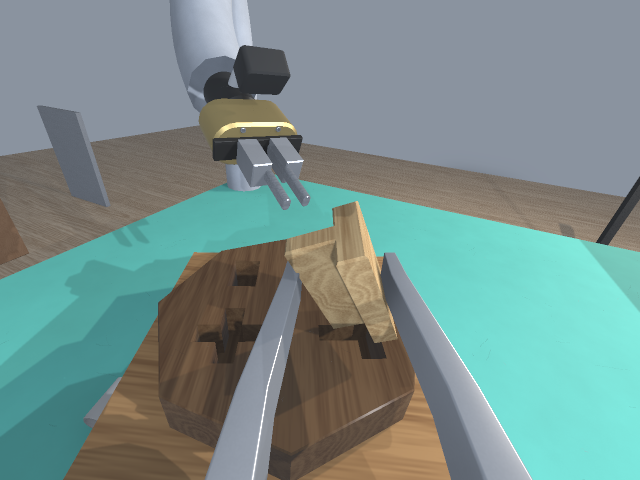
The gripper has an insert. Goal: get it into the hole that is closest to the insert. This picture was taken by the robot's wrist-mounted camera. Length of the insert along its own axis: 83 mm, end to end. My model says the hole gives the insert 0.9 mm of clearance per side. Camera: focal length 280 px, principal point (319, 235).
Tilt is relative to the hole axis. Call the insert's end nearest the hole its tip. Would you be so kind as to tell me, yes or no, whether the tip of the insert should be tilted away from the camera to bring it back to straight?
No
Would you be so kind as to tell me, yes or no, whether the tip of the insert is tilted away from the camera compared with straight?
Yes
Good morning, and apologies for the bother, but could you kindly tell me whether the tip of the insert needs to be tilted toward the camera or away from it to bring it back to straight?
Toward
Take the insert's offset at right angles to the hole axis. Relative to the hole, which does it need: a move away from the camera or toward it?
toward
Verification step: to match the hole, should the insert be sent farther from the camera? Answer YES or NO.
NO
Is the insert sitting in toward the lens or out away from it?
out
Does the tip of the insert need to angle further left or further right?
Further left
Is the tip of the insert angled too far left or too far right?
Too far right
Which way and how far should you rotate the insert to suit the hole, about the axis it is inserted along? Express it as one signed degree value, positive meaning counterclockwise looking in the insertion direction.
+5°
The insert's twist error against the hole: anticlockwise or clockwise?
The twist error is clockwise.
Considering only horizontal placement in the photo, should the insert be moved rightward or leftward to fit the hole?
It should be moved leftward.
